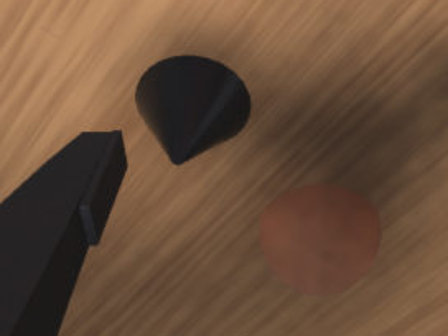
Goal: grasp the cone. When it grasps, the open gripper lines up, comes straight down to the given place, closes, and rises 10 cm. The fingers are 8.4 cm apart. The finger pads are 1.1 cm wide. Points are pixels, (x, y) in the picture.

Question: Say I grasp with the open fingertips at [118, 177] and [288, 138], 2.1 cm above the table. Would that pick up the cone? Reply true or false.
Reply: false
